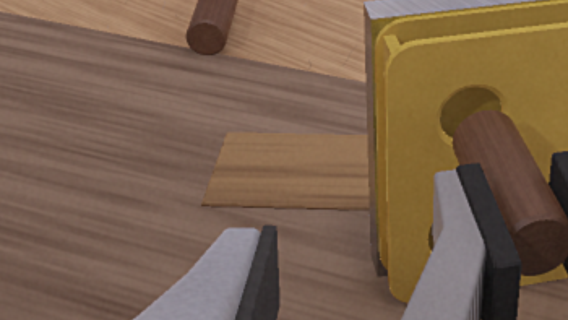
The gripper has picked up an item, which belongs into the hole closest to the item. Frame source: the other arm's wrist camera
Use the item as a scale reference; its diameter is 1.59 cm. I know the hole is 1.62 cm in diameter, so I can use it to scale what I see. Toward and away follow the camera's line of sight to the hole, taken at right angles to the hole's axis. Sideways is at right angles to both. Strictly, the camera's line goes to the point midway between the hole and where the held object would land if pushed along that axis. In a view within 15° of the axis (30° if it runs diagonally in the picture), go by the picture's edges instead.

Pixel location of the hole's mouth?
(472, 117)

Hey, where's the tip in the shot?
(483, 136)

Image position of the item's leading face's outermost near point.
(472, 115)

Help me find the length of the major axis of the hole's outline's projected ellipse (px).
65

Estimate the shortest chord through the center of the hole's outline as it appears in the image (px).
52

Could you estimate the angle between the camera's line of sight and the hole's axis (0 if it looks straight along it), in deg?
36.9

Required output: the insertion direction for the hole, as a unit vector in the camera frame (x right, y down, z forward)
[-0.21, -0.41, 0.89]

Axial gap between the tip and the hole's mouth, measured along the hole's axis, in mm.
11.2 mm

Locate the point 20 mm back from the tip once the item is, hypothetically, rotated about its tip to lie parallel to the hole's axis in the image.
(509, 187)

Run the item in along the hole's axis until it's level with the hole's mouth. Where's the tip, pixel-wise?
(470, 111)

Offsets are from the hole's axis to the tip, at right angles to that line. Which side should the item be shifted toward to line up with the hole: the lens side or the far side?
the far side

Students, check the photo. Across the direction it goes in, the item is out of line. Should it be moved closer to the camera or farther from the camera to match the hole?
Farther

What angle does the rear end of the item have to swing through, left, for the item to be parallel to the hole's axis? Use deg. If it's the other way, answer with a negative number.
-0.6
